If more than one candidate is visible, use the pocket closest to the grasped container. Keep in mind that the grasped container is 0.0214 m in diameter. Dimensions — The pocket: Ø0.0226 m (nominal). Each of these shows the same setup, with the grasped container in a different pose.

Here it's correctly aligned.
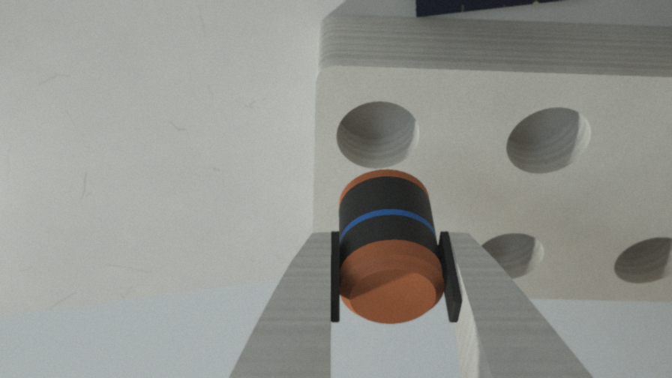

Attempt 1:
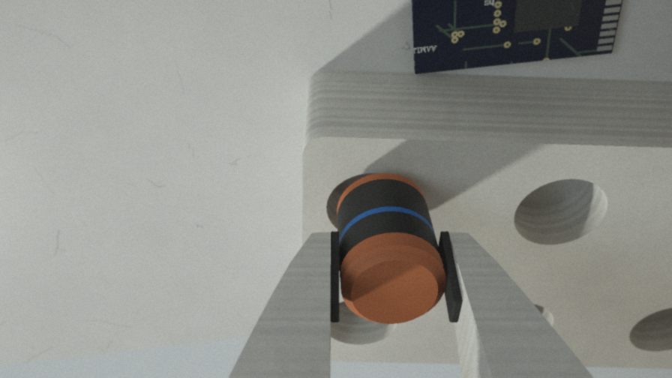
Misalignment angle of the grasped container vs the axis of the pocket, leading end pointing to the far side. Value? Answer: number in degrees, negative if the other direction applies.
7.1
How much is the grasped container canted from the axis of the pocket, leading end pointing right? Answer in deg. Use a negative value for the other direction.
-2.2
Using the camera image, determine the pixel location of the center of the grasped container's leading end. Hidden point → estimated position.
(380, 206)
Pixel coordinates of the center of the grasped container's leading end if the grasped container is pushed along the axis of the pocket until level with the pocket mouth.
(380, 201)
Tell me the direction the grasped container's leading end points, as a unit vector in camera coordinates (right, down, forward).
[-0.03, -0.55, 0.83]

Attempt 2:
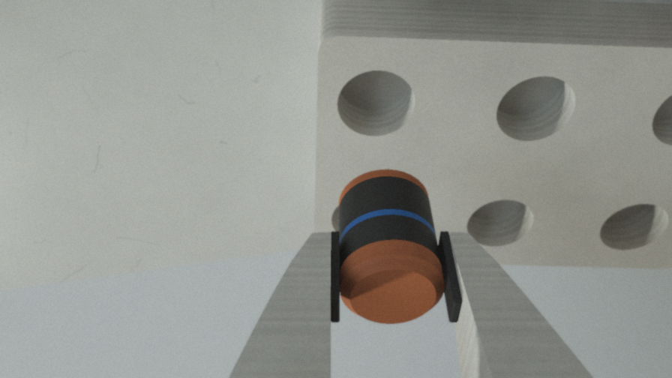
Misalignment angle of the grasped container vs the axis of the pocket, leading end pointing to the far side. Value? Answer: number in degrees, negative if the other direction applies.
0.0
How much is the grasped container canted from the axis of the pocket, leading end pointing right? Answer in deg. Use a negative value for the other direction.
-0.3
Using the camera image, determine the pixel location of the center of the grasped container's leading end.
(383, 198)
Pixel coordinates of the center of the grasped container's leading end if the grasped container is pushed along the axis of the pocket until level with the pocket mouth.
(374, 105)
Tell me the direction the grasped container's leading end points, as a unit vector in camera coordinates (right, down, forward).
[0.00, -0.66, 0.76]

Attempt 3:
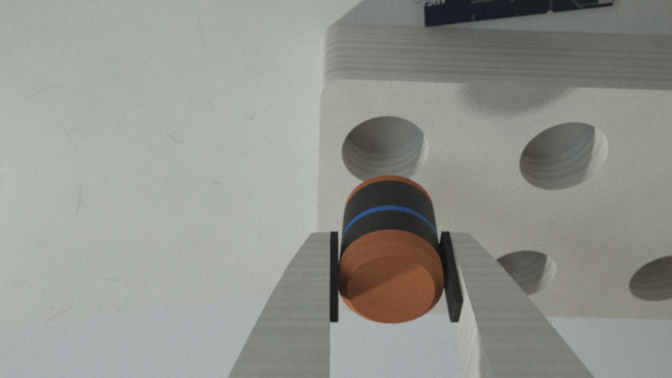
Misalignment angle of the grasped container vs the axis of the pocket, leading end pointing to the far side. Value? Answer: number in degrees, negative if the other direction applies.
10.7
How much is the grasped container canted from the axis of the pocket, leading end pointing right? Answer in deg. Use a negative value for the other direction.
2.3
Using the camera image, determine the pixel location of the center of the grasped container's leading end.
(388, 209)
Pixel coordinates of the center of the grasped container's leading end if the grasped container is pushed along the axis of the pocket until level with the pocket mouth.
(384, 164)
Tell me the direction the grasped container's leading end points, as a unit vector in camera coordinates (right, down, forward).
[0.07, -0.51, 0.86]

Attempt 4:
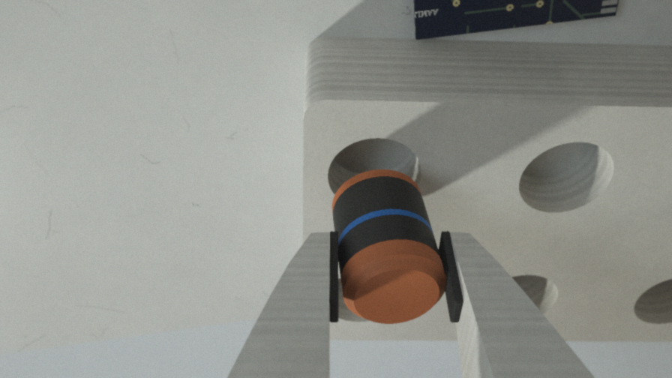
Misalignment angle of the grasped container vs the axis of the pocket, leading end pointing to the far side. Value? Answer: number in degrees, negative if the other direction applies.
-0.5
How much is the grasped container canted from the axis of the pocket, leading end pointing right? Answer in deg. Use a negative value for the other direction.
-3.9
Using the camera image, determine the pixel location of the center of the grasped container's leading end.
(375, 198)
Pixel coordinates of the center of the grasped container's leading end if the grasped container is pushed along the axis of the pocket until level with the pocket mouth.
(374, 187)
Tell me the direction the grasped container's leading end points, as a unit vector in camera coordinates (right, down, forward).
[-0.09, -0.65, 0.75]
